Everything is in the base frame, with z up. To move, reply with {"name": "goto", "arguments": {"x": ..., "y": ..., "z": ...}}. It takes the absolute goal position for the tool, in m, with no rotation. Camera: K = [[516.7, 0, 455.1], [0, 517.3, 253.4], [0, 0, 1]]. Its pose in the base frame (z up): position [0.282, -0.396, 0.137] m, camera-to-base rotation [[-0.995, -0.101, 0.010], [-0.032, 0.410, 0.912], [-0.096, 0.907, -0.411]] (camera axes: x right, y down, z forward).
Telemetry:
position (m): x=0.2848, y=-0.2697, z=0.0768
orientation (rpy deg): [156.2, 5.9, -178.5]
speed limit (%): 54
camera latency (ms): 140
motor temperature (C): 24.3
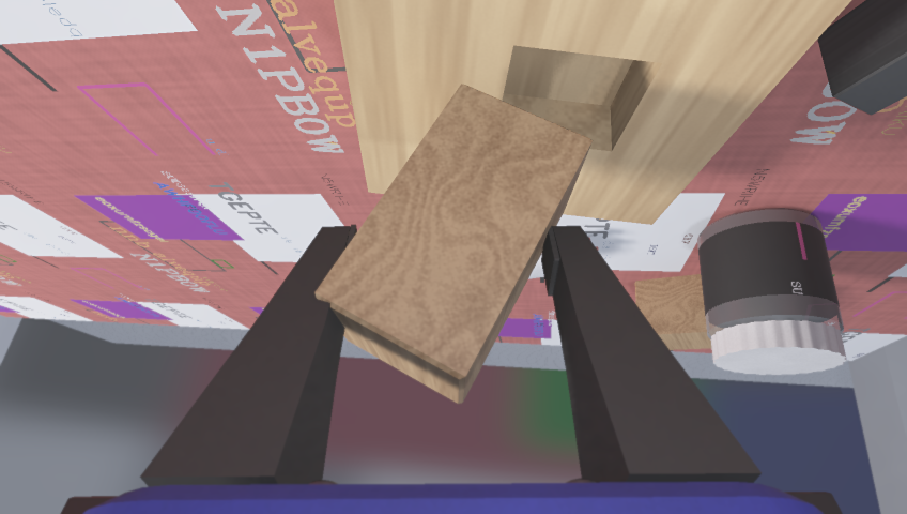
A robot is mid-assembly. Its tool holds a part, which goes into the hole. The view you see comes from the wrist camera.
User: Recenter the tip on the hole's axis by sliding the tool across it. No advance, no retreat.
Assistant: {"name": "goto", "arguments": {"x": 0.2716, "y": -0.2752, "z": 0.0768}}
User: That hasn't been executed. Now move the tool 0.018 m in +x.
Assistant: {"name": "goto", "arguments": {"x": 0.3028, "y": -0.2697, "z": 0.0768}}
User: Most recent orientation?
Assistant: [156.2, 5.9, -178.5]
